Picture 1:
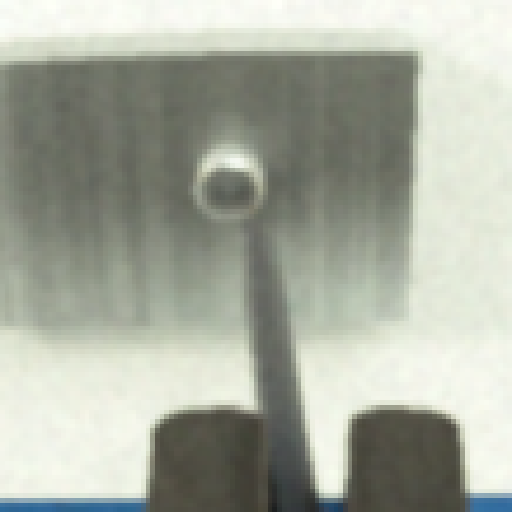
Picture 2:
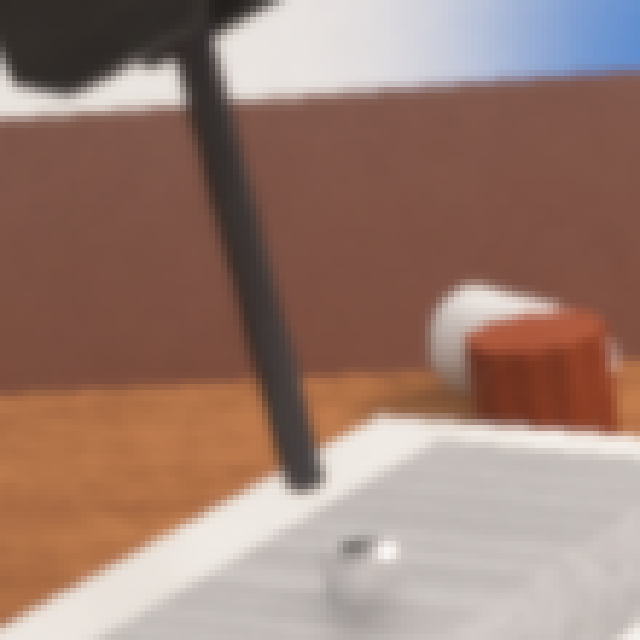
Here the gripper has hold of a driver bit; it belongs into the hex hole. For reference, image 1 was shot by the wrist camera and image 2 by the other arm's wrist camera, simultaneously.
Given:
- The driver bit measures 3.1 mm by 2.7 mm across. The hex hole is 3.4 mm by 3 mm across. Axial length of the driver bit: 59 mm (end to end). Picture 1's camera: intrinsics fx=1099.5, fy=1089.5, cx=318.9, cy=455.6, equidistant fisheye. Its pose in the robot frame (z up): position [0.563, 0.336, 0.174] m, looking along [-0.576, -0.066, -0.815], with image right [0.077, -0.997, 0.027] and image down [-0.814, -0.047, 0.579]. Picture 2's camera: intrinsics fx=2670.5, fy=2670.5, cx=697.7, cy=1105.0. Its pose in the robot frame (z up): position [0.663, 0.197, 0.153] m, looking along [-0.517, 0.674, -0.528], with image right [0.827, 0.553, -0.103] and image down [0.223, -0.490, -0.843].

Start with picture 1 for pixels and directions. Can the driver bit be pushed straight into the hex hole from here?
Not yet. Tilt the driver bit's back end 4 degrees to the left, pivoting on its tip. Roll it 19 degrees anticlockwise, as seen from its back end. Move the driver bit 3 mm to the left and 2 mm toward the viewer. Then push it straight in.
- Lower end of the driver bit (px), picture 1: (256, 233)
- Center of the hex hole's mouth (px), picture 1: (228, 191)
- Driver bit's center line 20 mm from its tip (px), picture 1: (272, 356)
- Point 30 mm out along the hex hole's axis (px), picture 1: (207, 364)
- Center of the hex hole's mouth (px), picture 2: (358, 545)
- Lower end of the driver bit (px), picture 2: (306, 486)
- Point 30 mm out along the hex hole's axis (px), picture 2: (284, 134)
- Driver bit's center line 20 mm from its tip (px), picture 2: (237, 218)
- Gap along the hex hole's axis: 5 mm
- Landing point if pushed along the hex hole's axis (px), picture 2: (319, 555)
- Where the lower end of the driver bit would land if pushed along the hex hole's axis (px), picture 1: (258, 209)

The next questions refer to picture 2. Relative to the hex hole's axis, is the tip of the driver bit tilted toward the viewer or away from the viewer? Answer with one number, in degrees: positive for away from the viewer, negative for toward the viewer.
+3

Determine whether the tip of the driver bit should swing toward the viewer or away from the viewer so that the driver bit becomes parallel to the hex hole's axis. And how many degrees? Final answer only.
3 degrees toward
